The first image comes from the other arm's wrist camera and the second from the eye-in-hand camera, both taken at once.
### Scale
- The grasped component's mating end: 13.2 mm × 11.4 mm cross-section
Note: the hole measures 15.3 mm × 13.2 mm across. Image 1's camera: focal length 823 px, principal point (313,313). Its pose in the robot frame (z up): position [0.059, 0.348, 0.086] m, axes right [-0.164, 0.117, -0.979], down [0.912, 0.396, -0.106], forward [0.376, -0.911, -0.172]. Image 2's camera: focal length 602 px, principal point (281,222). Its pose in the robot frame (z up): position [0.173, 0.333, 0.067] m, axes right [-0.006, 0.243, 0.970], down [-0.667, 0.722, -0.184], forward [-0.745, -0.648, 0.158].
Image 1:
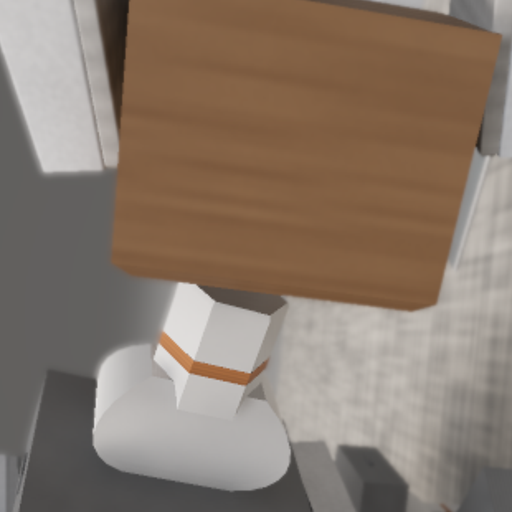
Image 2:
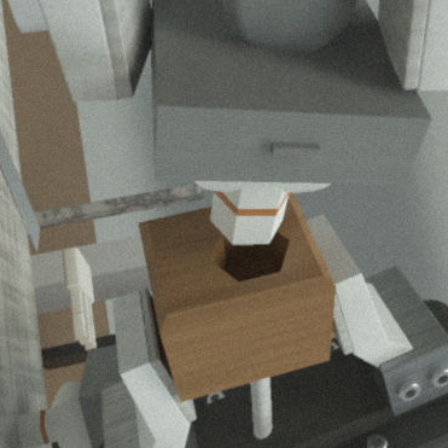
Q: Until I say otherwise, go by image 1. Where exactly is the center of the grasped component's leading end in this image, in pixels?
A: (237,288)

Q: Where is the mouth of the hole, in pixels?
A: (244,256)

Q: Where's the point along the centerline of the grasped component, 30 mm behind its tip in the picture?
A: (162,498)

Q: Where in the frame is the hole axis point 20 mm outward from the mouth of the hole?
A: (222,414)

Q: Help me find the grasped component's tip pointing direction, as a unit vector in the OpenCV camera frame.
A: [0.35, -0.87, -0.35]

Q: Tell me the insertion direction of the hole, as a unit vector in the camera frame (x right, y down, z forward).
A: [0.16, -0.91, -0.39]

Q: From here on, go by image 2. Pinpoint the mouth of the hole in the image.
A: (250,249)

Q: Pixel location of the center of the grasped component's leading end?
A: (246,221)

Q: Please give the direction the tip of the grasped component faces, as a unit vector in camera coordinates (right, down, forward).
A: [-0.17, 0.70, 0.70]

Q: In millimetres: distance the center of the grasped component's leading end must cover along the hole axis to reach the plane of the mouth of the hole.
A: 4.8 mm

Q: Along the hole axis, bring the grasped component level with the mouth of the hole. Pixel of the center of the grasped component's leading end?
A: (247,239)

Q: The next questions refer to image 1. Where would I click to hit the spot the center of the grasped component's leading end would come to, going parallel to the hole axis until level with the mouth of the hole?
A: (242,248)

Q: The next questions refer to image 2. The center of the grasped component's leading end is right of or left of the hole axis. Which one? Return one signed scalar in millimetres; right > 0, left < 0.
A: -0.3

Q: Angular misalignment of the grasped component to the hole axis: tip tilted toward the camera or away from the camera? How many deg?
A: toward, 1 deg

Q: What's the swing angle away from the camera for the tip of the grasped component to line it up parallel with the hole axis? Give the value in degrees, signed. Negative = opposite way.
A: 1

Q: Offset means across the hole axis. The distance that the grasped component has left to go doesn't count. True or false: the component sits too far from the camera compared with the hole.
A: True

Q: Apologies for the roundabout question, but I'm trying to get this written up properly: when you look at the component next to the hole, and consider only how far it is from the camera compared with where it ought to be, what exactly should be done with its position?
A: Move it closer to the camera

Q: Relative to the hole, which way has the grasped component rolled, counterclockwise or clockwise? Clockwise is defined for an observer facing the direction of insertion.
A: clockwise

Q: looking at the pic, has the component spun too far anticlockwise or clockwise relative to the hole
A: clockwise

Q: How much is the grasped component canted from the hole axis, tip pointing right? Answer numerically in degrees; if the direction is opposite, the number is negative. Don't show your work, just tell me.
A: -11
